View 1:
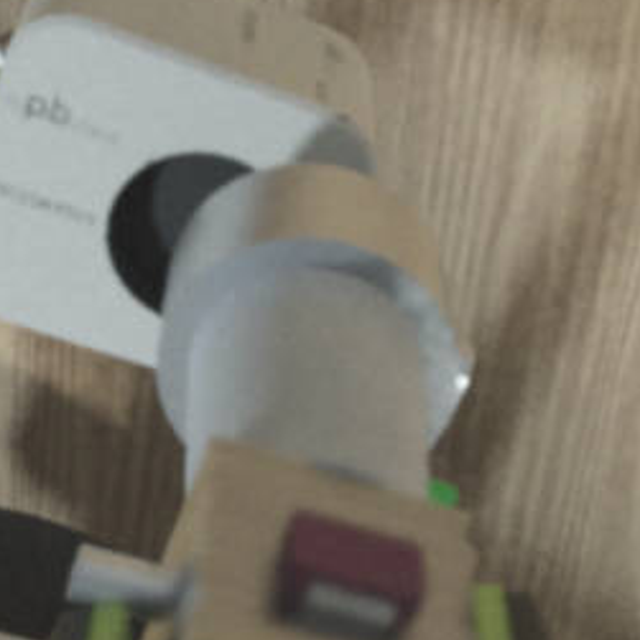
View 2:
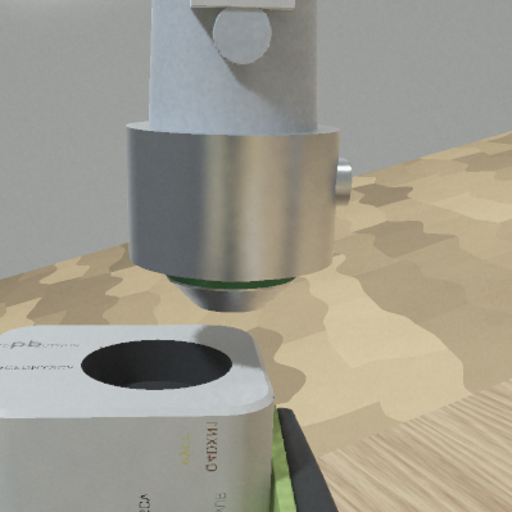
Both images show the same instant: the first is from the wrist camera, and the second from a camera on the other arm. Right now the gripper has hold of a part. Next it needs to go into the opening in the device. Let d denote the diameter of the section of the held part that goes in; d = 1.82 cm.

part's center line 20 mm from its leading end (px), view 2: (232, 157)
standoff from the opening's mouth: 7.2 mm
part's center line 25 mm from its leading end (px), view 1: (309, 381)
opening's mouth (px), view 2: (157, 362)
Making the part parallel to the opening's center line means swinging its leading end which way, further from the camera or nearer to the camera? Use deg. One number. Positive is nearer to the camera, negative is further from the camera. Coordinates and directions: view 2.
0
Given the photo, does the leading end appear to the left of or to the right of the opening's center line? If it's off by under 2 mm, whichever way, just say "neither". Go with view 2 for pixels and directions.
right
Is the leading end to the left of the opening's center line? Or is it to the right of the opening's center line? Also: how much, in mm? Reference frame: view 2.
10.2 mm right
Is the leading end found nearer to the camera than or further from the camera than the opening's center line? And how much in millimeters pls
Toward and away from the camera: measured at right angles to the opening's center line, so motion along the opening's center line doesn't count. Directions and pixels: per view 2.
5.2 mm further
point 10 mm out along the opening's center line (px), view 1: (199, 284)
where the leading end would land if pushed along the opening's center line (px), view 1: (310, 237)
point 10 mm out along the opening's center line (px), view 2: (156, 292)
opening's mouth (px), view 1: (203, 243)
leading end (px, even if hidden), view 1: (310, 266)
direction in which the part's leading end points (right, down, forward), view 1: [-0.11, -0.58, 0.81]
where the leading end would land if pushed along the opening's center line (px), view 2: (229, 351)
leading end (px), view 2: (230, 302)
